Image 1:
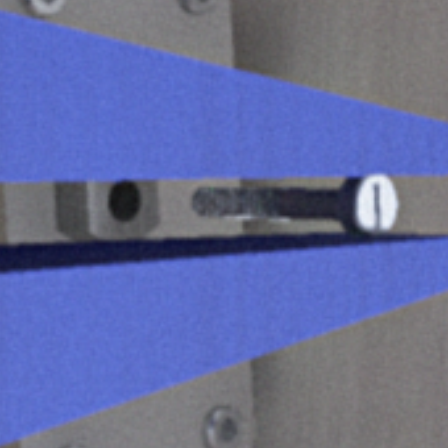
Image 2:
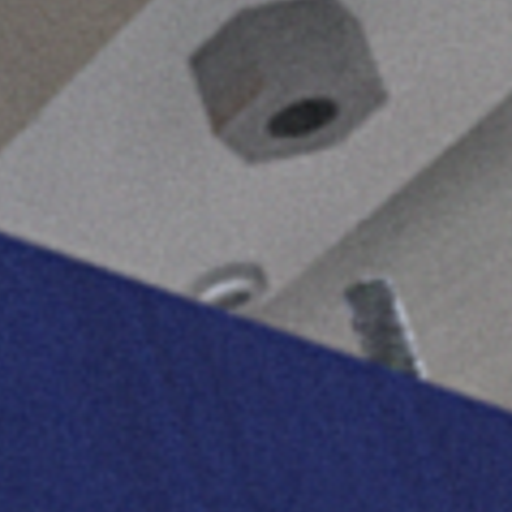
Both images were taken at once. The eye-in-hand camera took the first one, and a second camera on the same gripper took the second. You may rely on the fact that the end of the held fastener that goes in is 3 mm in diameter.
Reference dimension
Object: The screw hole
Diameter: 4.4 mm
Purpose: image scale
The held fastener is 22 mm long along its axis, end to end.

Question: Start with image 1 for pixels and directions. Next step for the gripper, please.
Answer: It's lined up and straight, so push it straight in.
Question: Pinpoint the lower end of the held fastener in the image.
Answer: (202, 201)
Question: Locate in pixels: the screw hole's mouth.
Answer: (124, 200)
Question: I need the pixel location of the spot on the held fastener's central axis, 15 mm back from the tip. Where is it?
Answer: (317, 204)
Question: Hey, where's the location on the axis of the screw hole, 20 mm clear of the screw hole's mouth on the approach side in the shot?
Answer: (268, 204)
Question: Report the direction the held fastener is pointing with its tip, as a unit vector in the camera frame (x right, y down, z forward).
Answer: [-0.77, 0.00, 0.64]
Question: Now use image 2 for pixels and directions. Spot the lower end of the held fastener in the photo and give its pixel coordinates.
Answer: (365, 287)
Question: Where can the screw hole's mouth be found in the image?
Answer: (302, 118)
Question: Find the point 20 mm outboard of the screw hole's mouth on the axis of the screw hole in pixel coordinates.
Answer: (416, 431)
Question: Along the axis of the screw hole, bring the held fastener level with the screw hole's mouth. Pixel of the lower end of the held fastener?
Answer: (304, 117)
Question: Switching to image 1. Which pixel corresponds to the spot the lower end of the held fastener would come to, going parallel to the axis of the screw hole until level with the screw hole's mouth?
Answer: (124, 200)
